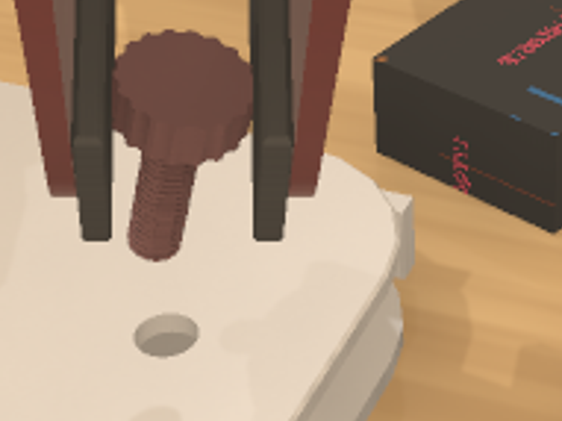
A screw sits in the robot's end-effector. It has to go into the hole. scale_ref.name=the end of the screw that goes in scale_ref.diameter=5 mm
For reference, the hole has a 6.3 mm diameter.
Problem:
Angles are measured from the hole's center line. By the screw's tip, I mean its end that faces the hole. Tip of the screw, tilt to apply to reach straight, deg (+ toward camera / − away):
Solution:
11°

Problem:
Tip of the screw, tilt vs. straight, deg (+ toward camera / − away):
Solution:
-11°

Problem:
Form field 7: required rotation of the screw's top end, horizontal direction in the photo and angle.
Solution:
Left, 13°

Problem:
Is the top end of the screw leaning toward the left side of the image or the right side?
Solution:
Right side

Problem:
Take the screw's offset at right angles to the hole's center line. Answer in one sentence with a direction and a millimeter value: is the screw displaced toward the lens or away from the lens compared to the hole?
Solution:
It is displaced 1.6 mm toward the lens.

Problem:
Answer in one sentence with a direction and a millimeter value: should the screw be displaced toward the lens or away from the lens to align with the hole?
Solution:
It should be displaced 1.6 mm away from the lens.
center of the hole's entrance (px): (166, 334)
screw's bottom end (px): (153, 242)
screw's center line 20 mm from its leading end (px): (185, 80)
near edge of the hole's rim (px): (169, 356)
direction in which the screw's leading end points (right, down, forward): [-0.14, 0.69, 0.71]
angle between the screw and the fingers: 18°
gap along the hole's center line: 12.5 mm
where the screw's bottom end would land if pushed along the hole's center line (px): (168, 346)
